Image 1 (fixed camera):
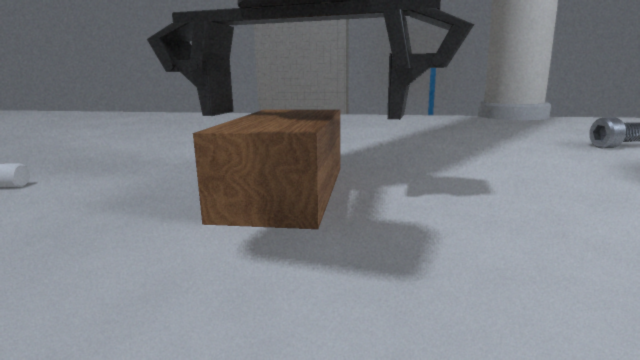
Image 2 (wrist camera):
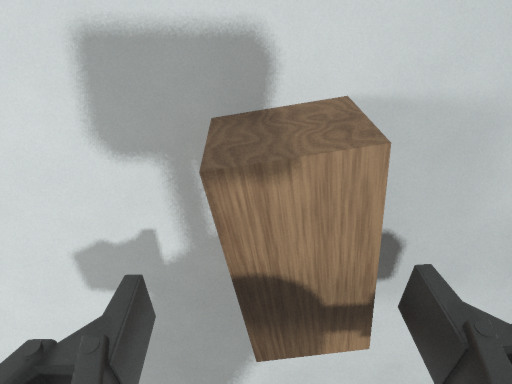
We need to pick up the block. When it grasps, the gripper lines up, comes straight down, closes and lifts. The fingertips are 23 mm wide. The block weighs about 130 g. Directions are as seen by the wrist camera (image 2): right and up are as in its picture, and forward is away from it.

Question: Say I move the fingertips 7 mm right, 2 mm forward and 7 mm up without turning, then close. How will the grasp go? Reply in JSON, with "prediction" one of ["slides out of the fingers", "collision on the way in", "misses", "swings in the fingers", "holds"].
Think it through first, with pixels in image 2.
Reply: Open fingertips: (170, 275) and (420, 267)
Their height above the table: 36 mm
Way in: clear.
The fingers overlap it by 4 mm from their tips.
Width at the pads: 54 mm
Once gripped, the pads press on it about 5° from head-on.
Weight: about 130 g
Center of mass: (297, 243), 2 mm horizontally from the middle of where it's gripped
The pads can hold that.
Answer: {"prediction": "holds"}

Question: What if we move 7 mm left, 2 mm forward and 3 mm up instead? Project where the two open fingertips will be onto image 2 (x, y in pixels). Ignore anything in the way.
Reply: (132, 285) and (382, 276)

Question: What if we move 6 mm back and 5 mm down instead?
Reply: (142, 315) and (411, 304)

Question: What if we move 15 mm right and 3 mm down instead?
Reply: (191, 304) and (446, 295)

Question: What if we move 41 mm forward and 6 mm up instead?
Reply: (178, 256) and (365, 249)

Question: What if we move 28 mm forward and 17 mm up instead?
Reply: (171, 236) and (375, 229)

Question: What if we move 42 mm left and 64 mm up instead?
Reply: (31, 115) and (289, 109)

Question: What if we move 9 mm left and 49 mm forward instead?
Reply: (165, 264) and (342, 257)
